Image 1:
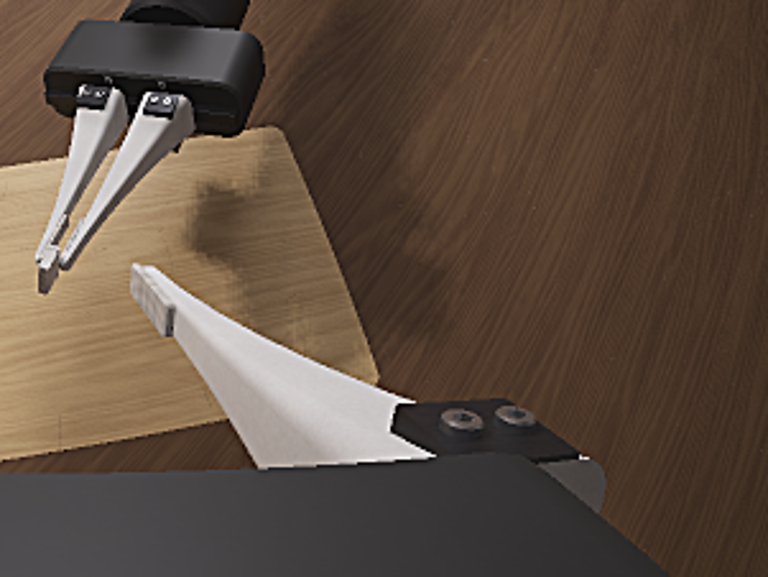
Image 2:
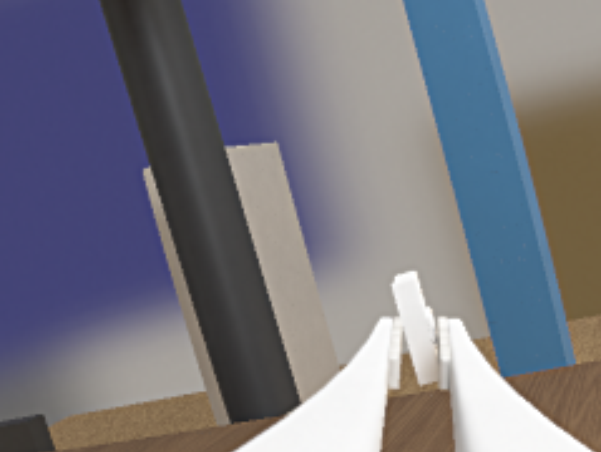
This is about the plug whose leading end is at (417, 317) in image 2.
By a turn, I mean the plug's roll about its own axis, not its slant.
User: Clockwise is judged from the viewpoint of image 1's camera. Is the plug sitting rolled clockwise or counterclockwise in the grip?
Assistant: clockwise
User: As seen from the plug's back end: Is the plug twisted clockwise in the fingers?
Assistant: no
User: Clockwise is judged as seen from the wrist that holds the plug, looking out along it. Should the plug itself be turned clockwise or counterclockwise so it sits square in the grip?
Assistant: clockwise
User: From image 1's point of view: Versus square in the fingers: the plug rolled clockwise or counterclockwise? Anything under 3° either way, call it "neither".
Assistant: clockwise
